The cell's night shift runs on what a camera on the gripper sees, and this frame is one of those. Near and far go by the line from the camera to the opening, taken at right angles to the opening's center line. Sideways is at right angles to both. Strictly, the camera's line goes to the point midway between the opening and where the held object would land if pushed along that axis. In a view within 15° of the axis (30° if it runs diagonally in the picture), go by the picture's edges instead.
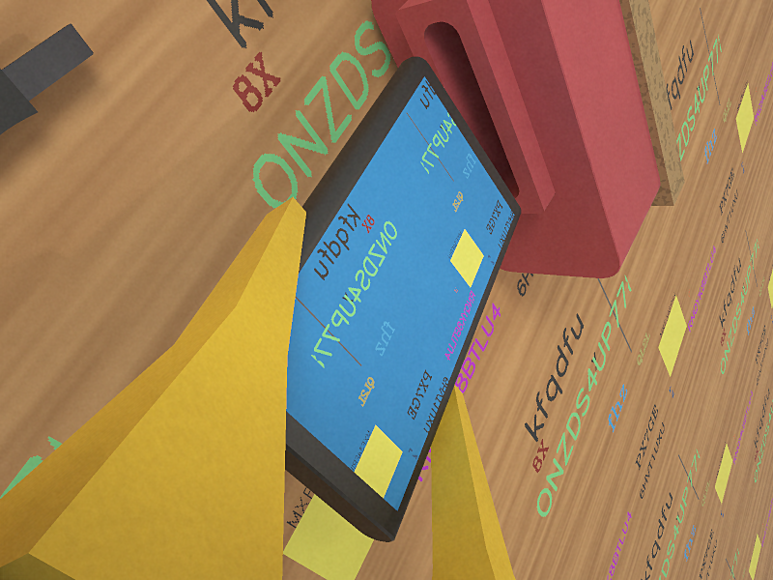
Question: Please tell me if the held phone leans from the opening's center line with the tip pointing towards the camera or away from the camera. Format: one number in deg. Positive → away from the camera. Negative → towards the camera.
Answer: 6
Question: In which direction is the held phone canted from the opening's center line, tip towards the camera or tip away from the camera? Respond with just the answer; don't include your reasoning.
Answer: Away
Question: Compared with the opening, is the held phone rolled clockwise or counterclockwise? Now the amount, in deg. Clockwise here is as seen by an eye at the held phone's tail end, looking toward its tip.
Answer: Counterclockwise, 9°
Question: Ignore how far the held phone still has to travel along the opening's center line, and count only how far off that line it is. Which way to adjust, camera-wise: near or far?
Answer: Far.
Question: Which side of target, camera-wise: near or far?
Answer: Near.
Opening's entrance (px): (474, 119)
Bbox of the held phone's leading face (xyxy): [402, 57, 519, 217]
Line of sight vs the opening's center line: 44°
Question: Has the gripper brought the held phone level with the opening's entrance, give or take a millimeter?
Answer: No
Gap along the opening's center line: 0.0111 m
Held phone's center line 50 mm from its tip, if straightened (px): (366, 270)
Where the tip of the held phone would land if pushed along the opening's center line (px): (482, 120)
